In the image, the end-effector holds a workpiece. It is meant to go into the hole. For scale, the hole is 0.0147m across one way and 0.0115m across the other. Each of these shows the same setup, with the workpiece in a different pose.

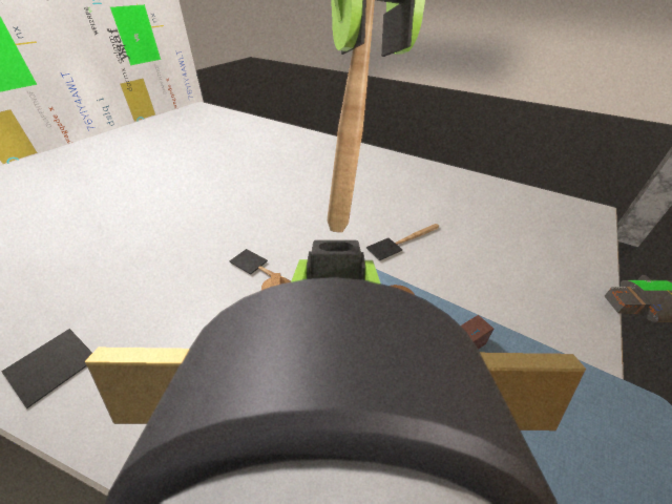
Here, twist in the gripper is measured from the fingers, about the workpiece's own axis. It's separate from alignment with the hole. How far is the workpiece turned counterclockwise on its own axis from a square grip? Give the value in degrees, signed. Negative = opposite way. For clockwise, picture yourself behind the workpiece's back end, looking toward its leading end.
-19
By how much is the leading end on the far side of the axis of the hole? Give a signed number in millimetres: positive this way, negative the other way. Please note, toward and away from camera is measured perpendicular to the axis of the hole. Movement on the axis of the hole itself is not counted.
+2
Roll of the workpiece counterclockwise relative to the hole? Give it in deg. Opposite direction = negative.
-3
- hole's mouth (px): (336, 246)
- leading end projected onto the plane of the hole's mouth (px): (336, 244)
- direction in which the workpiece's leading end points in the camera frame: [-0.13, 0.93, 0.35]

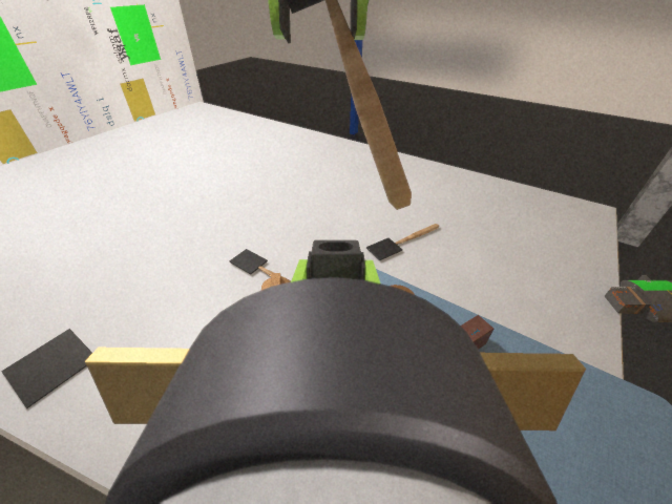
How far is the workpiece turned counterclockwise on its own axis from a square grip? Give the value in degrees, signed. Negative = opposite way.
-3
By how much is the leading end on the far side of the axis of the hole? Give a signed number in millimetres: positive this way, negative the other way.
-4
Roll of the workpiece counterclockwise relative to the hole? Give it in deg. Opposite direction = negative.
0
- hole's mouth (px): (336, 246)
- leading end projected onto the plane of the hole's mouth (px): (399, 253)
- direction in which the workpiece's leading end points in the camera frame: [0.34, 0.94, 0.06]

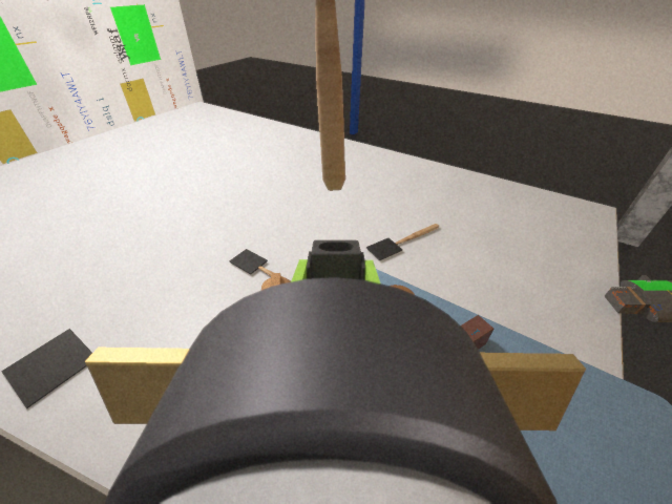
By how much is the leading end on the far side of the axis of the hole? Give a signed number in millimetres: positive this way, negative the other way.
+1
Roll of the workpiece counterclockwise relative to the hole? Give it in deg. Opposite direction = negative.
+3
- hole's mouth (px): (336, 246)
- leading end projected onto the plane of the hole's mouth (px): (334, 245)
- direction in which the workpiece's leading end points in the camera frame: [0.05, 0.93, 0.38]

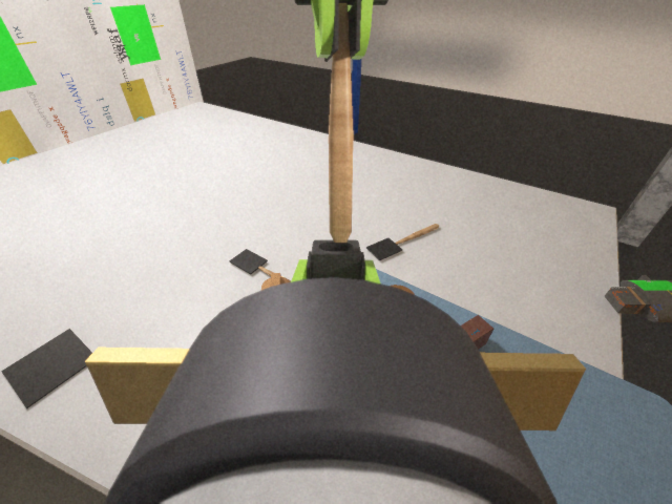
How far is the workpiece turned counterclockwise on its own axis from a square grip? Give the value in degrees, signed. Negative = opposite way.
-9
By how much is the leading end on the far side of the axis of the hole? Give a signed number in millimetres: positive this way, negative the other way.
-2
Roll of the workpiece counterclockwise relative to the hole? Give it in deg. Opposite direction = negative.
0
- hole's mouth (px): (336, 246)
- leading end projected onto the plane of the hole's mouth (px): (340, 248)
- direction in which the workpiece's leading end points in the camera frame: [0.00, 0.94, 0.35]

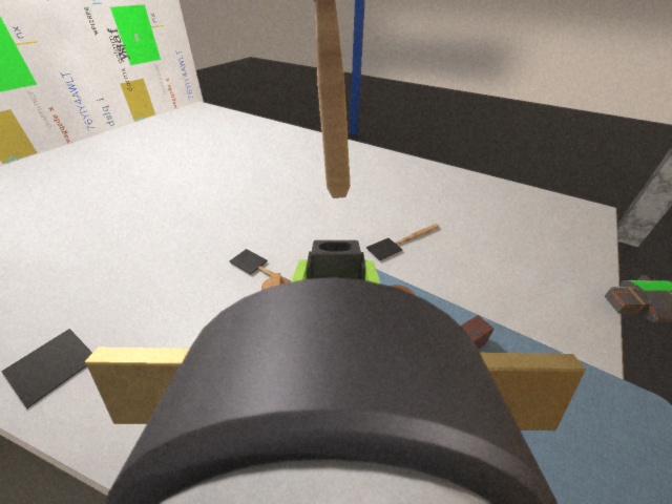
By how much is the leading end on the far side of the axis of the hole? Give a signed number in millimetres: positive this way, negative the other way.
-4
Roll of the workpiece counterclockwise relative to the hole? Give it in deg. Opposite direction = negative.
-1
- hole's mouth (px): (336, 246)
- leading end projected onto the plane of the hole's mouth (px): (338, 249)
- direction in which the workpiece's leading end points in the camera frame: [0.07, 0.93, 0.35]

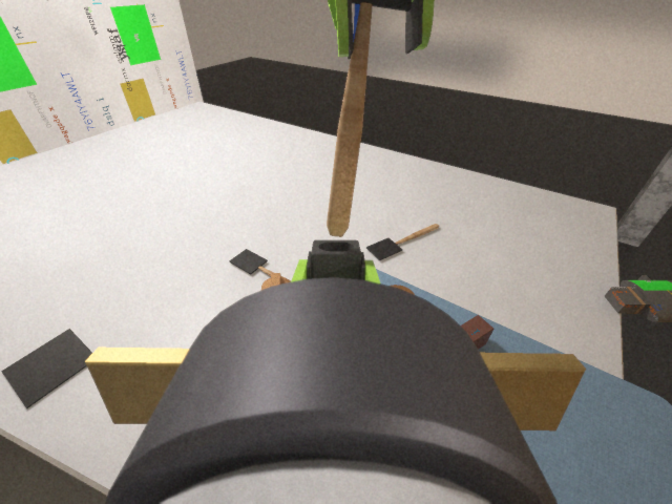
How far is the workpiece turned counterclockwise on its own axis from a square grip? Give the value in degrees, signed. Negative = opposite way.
+1
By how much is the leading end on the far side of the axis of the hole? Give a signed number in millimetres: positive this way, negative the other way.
-2
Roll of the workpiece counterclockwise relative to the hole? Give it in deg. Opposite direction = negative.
-1
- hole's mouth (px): (336, 246)
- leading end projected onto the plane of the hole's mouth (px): (336, 247)
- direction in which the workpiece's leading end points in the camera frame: [-0.12, 0.95, 0.29]

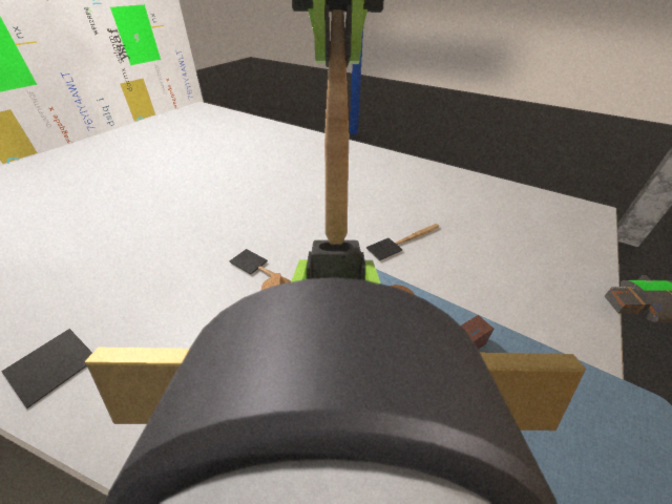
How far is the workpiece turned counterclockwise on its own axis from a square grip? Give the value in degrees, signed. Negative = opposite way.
0
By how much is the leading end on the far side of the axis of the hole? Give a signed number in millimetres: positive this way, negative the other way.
0
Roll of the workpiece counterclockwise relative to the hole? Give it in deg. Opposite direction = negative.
0
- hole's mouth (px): (336, 246)
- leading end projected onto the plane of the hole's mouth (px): (336, 246)
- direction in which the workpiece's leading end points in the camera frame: [-0.01, 0.94, 0.35]

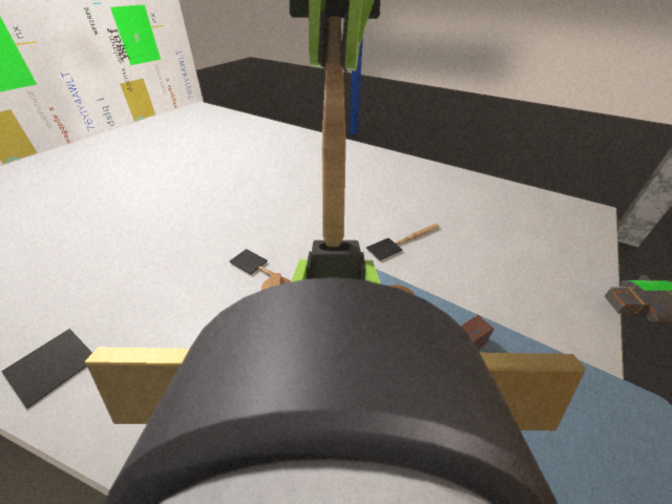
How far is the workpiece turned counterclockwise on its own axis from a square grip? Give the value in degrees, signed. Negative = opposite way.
+6
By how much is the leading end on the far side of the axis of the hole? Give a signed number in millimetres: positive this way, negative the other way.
+1
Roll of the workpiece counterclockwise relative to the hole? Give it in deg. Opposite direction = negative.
0
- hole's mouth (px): (336, 246)
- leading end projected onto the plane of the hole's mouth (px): (333, 245)
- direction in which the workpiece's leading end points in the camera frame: [-0.01, 0.94, 0.35]
